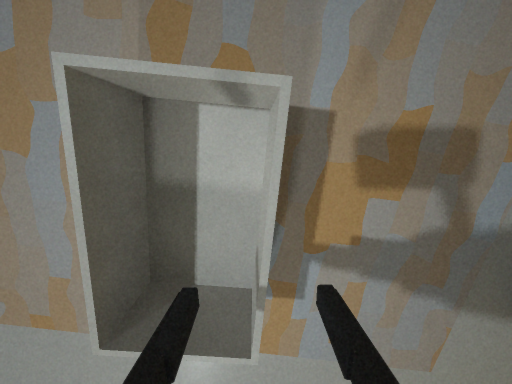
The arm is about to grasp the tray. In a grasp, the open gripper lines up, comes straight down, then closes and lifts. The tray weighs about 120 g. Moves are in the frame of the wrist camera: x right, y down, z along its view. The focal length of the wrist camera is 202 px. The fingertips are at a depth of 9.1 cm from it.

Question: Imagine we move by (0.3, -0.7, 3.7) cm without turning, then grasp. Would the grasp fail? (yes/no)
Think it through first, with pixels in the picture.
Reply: Open fingertips: (220, 256) and (304, 254)
Their height above the table: 2.6 cm
Way in: clear.
The fingers overlap it by 3.1 cm from their tips.
Width at the pads: 0.4 cm
Once gripped, the pads press on it head-on.
Weight: about 120 g
Center of mass: (196, 213), 4.8 cm horizontally from the middle of where it's gripped
The pads can hold that.
Answer: no

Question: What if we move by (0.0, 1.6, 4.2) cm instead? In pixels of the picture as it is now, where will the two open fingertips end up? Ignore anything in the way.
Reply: (217, 287) and (297, 285)

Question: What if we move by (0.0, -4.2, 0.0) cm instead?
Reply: (199, 204) and (316, 202)

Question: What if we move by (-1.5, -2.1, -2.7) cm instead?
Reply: (128, 275) and (294, 271)

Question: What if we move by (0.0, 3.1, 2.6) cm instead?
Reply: (211, 327) and (302, 325)

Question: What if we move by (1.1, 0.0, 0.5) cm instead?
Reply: (225, 291) and (337, 289)

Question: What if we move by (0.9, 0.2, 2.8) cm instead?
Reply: (227, 276) and (317, 274)

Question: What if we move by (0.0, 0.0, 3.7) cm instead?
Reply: (215, 266) and (298, 264)

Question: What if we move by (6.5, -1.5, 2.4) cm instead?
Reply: (324, 249) and (417, 247)
